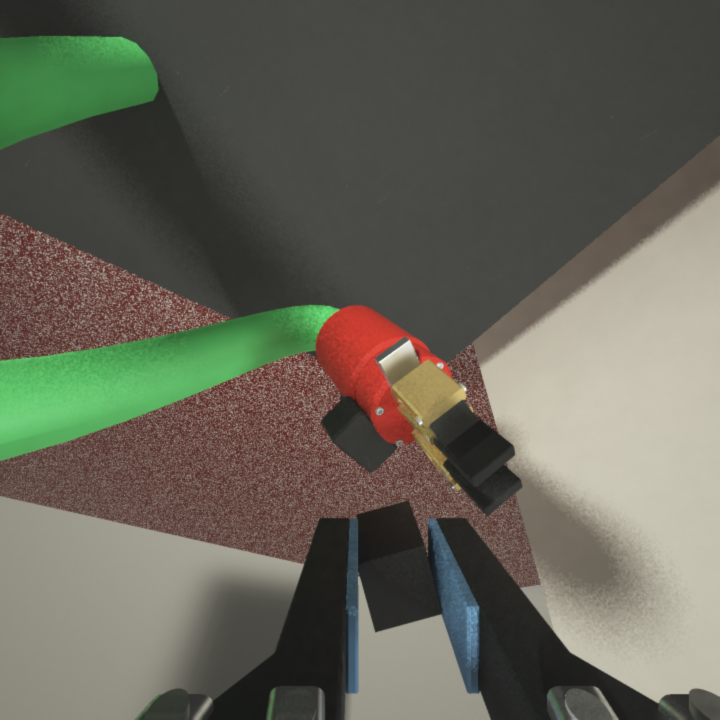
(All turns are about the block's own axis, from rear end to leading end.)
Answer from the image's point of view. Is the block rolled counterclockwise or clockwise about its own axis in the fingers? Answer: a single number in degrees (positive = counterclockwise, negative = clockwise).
15.3
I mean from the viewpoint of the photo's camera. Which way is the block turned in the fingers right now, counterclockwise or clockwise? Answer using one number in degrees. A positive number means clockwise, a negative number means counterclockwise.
-15.3
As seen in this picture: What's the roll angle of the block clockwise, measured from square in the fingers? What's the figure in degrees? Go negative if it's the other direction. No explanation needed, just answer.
-15.3
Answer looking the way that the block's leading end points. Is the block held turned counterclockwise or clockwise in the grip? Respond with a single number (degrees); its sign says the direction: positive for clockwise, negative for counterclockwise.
-15.3
